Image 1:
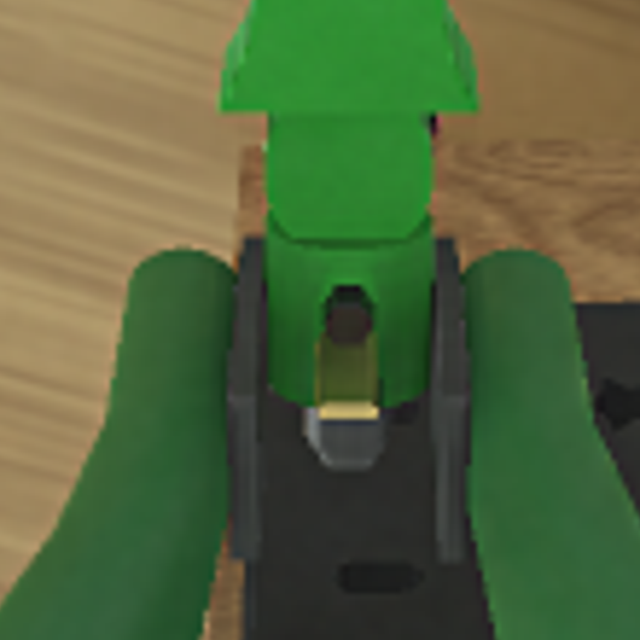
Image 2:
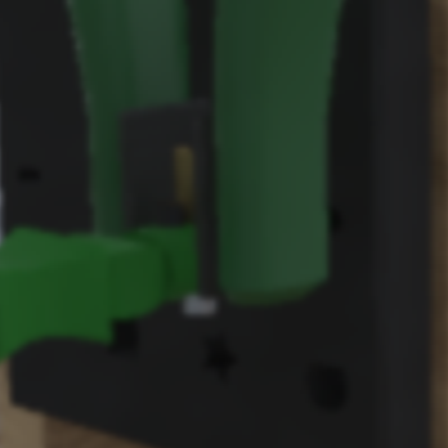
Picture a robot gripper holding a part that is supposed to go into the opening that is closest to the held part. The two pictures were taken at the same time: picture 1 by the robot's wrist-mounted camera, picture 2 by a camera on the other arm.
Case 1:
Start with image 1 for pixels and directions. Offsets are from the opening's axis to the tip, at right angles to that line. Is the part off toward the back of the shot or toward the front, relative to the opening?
Toward the back
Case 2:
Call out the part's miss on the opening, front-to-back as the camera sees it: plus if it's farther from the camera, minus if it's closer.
+1 mm
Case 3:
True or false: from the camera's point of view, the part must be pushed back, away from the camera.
False
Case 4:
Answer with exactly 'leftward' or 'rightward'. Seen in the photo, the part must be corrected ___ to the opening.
rightward
